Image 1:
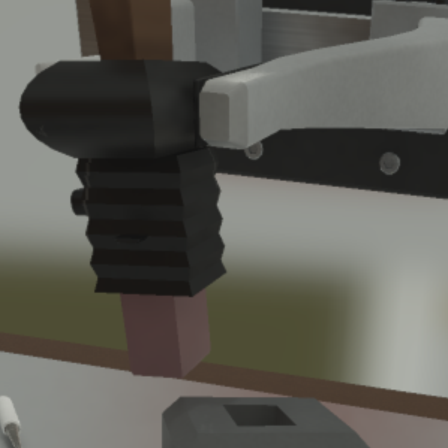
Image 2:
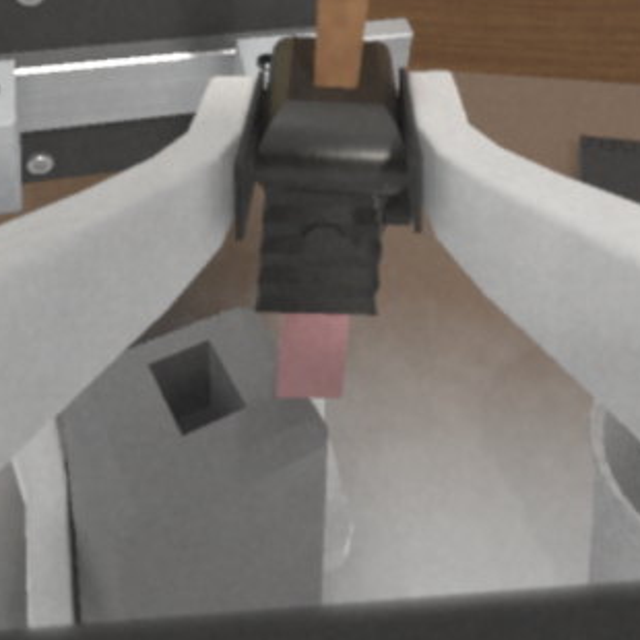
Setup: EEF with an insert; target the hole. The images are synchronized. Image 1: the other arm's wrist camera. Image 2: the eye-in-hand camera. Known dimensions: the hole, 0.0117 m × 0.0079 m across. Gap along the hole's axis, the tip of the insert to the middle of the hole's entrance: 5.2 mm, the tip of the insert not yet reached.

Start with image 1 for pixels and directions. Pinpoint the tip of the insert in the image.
(172, 363)
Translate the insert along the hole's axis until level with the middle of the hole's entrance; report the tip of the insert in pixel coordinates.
(172, 400)
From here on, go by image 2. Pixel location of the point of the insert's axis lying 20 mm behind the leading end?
(323, 211)
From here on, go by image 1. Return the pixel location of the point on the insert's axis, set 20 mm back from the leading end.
(156, 214)
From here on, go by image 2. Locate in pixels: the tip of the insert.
(309, 367)
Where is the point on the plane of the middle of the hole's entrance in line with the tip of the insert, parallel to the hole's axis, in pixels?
(308, 399)
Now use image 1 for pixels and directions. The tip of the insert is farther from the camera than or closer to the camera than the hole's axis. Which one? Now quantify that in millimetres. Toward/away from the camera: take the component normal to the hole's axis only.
6.7 mm farther
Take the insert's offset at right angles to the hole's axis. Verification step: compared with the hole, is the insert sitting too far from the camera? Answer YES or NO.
YES
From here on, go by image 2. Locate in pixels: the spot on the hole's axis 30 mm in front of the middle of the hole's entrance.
(190, 182)
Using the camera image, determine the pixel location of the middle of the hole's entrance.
(196, 385)
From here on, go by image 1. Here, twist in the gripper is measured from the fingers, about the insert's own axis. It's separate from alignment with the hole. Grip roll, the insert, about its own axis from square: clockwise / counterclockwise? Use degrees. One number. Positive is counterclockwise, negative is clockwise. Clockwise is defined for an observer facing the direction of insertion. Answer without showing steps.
1
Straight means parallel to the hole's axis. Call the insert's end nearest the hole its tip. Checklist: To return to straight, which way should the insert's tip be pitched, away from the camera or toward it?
The tip should be pitched 10° toward the camera.
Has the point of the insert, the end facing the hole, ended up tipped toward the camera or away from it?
Away from it
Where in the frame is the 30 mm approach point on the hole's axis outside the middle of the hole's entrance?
(269, 179)
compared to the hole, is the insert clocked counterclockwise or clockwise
clockwise
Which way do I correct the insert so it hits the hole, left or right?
right
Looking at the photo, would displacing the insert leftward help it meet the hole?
No
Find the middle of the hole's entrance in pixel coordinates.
(258, 414)
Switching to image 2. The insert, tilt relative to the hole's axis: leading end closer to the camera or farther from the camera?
closer
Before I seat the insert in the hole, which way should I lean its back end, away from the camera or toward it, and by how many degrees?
Toward the camera, by 11 degrees.
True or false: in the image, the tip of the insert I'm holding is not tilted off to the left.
False
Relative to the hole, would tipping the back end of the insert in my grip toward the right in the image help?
No
